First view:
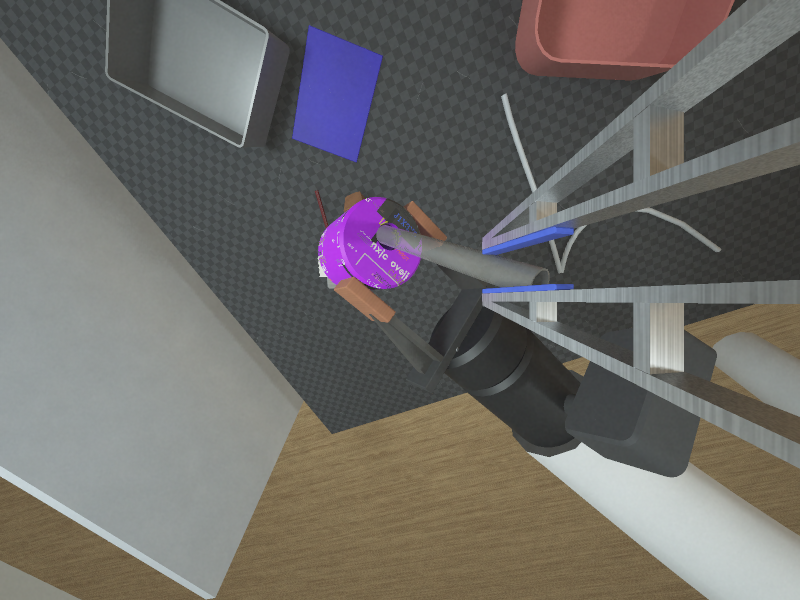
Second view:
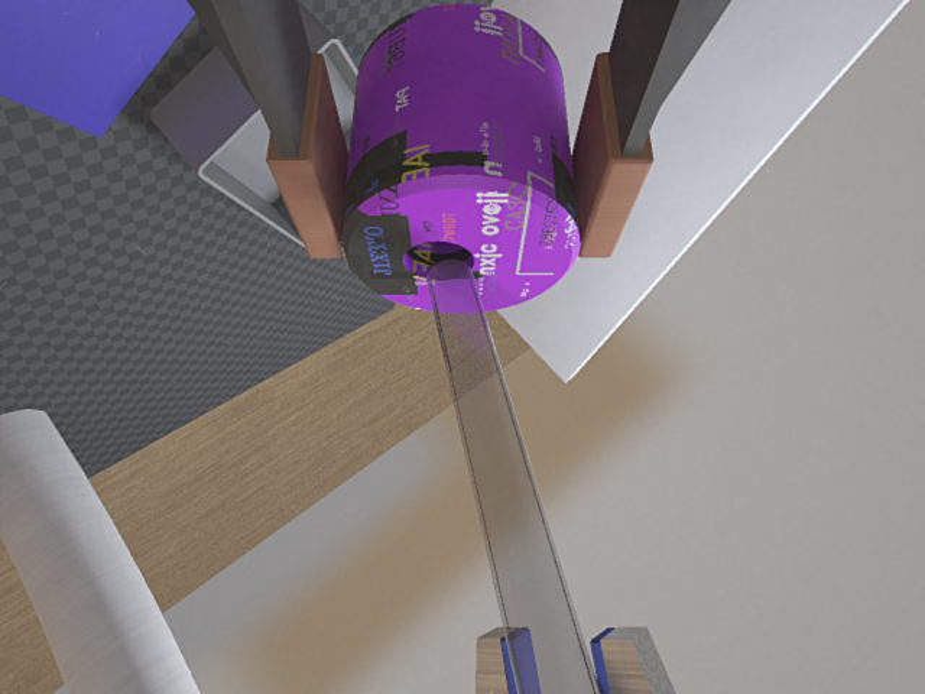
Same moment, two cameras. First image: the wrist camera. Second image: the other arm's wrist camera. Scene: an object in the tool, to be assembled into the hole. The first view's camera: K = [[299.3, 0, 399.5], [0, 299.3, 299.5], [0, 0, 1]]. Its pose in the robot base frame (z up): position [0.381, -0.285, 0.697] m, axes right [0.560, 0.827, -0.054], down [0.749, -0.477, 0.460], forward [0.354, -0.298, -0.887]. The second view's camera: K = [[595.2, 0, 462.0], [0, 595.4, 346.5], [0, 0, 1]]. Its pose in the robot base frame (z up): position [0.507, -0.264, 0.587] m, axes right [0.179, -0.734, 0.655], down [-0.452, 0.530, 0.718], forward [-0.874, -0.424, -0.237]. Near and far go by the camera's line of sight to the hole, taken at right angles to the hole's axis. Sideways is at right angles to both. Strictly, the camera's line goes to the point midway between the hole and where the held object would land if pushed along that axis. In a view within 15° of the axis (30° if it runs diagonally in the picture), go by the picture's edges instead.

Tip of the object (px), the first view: (384, 234)
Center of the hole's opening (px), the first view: (389, 236)
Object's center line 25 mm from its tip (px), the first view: (413, 243)
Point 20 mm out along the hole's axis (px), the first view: (408, 228)
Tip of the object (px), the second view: (449, 277)
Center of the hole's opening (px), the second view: (438, 261)
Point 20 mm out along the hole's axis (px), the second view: (437, 351)
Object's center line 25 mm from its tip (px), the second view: (473, 367)
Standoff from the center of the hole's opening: 1.9 mm
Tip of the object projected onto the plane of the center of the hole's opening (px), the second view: (449, 270)
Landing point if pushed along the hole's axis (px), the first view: (382, 235)

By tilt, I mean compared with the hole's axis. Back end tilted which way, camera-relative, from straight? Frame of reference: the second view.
Toward the camera.

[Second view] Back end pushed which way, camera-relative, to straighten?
Away from the camera.

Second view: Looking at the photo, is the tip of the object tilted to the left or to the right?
To the left.

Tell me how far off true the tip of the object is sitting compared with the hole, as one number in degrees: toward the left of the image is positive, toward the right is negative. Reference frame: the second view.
9.7°

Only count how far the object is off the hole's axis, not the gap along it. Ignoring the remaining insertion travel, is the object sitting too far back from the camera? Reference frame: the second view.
Yes.
